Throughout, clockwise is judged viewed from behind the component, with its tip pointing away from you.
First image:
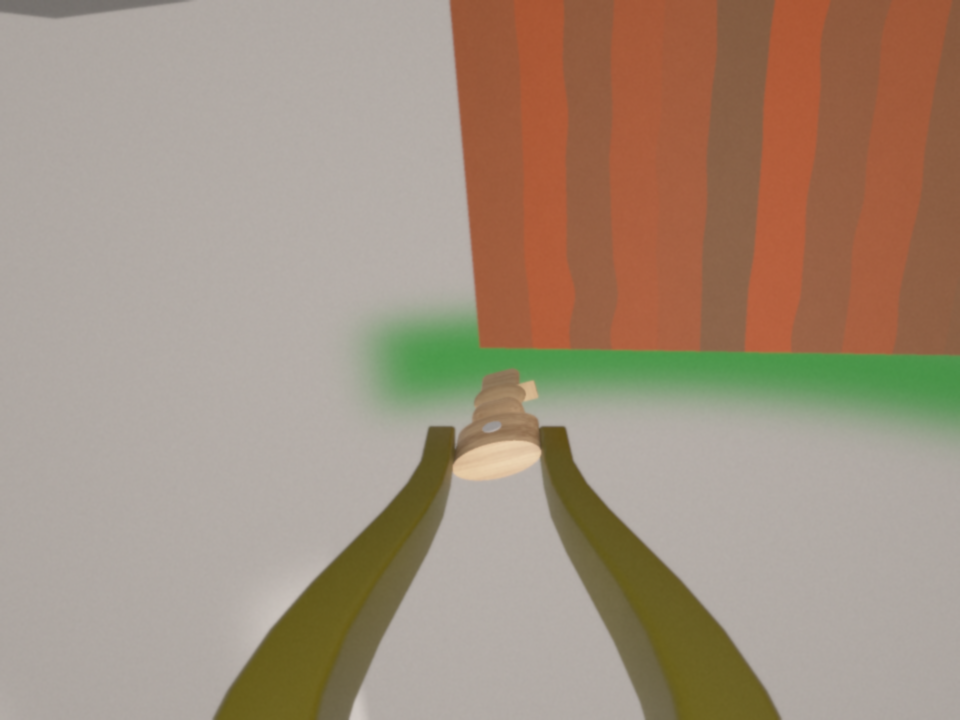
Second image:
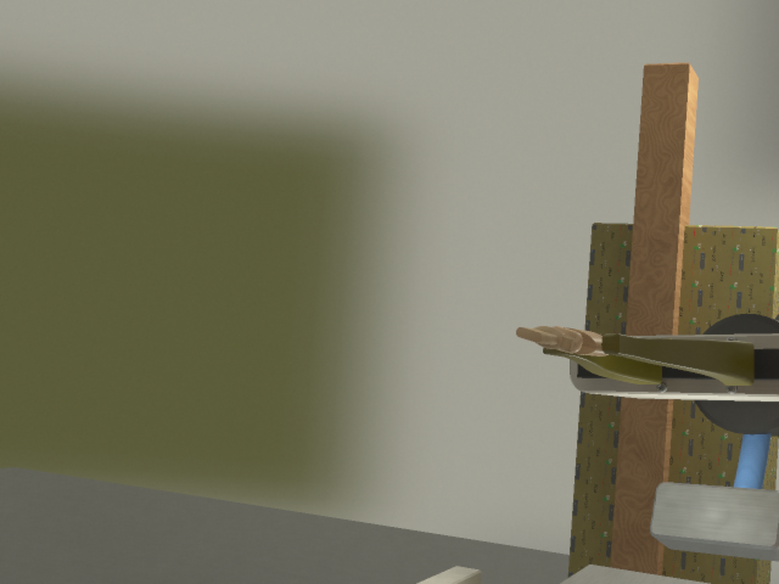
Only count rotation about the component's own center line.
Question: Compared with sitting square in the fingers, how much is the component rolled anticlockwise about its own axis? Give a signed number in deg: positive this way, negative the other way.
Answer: 16
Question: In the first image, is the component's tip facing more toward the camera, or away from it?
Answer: Away
